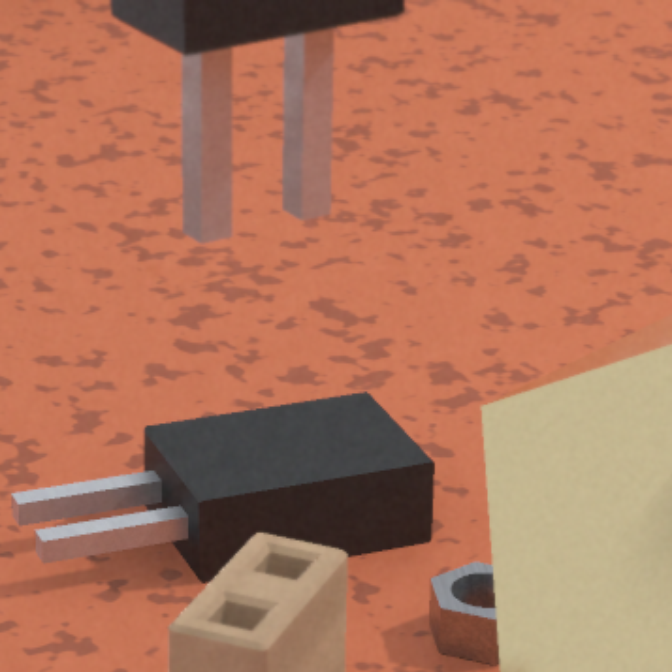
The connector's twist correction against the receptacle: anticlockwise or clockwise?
The twist correction is anticlockwise.
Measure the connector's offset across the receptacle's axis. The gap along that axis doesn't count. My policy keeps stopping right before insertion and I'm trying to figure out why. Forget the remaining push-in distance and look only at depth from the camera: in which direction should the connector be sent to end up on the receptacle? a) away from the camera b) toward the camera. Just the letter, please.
a
